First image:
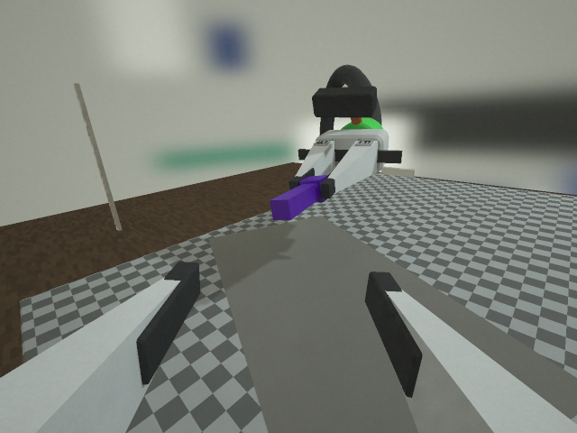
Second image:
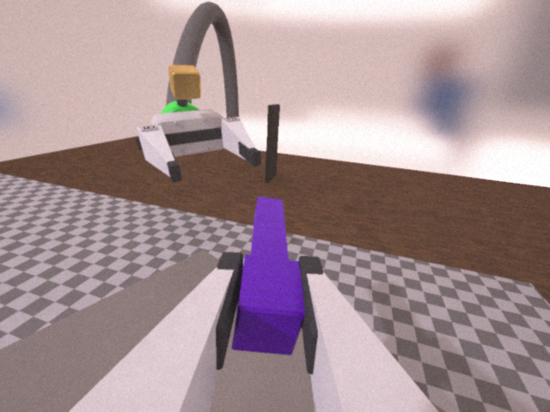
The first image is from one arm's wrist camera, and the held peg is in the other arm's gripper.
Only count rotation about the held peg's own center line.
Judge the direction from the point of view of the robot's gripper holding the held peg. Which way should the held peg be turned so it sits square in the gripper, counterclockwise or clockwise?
counterclockwise
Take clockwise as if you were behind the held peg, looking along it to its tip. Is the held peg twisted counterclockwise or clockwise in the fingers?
clockwise
